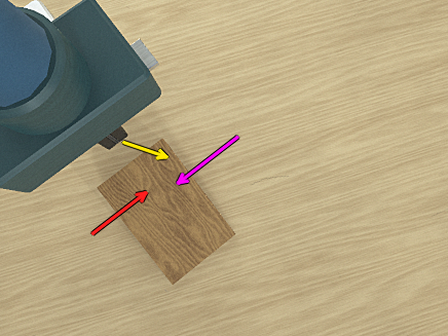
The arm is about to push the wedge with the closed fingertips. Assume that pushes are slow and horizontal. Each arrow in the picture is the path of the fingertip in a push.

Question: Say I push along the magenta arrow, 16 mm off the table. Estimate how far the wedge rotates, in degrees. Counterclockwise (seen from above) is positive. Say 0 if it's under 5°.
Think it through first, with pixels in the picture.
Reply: The push goes from (237, 137) to (178, 182).
In the picture, it goes mostly left.
The center of mass is at (159, 199).
The push's line passes through the center of mass.
Pushing left, through the center of mass, slides it with almost no turn.
Answer: 0
